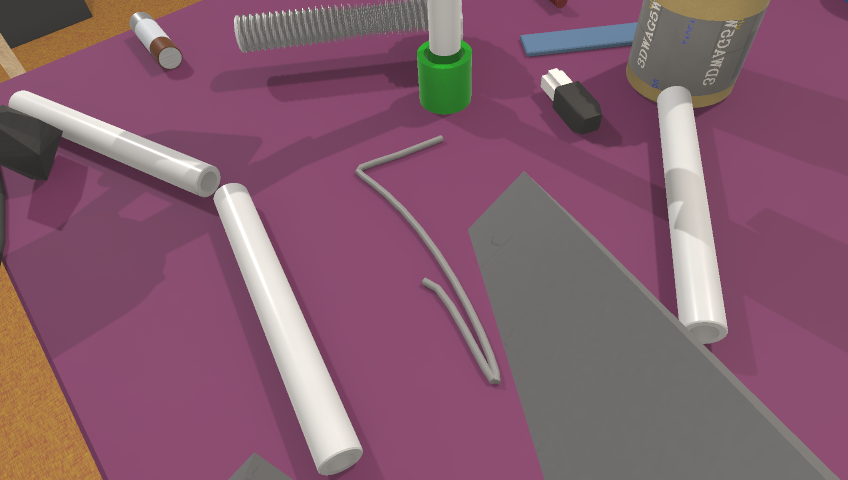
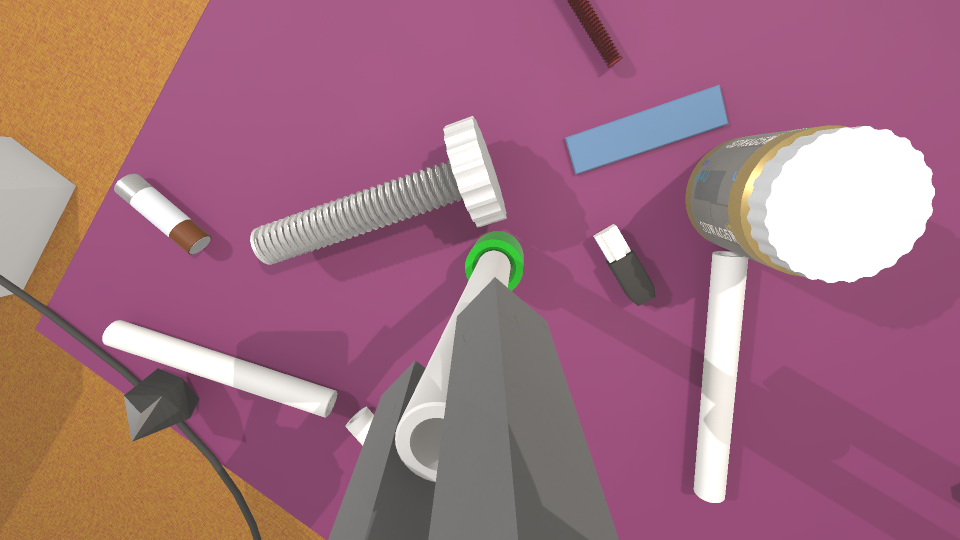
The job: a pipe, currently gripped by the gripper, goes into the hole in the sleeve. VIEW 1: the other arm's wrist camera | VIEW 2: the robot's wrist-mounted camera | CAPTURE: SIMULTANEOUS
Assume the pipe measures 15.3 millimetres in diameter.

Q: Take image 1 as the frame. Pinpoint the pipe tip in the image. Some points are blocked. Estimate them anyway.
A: [444, 47]
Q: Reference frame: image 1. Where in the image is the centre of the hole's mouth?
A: [444, 52]
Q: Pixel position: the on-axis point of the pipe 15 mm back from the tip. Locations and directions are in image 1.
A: [444, 18]
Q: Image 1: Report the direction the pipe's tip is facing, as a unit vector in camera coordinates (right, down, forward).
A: [0.06, 0.63, 0.78]
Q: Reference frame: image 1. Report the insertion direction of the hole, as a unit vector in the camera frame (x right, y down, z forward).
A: [0.06, 0.63, 0.77]
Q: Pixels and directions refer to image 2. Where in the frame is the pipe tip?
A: [493, 266]
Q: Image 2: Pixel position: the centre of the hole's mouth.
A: [493, 268]
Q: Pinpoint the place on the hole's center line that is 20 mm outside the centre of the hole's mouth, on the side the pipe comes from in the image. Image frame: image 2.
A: [490, 278]
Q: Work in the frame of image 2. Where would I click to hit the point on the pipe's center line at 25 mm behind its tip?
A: [489, 280]
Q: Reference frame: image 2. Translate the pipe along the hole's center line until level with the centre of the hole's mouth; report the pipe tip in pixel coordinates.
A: [494, 265]
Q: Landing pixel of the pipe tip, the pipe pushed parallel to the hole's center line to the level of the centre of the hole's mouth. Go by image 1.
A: [445, 51]
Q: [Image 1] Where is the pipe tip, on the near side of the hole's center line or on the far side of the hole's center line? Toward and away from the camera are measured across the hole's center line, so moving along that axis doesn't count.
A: far side
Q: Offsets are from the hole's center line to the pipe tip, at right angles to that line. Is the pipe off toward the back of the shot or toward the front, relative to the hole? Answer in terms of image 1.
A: Toward the back
